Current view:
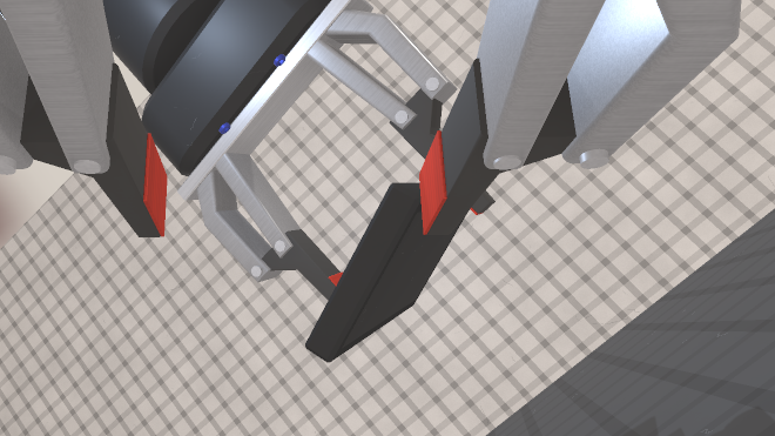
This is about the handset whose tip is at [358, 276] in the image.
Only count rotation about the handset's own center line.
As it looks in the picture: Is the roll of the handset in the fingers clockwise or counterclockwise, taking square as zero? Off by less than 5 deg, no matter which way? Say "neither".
Counterclockwise
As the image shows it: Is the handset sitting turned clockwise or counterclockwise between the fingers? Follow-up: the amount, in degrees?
Counterclockwise, 17 deg
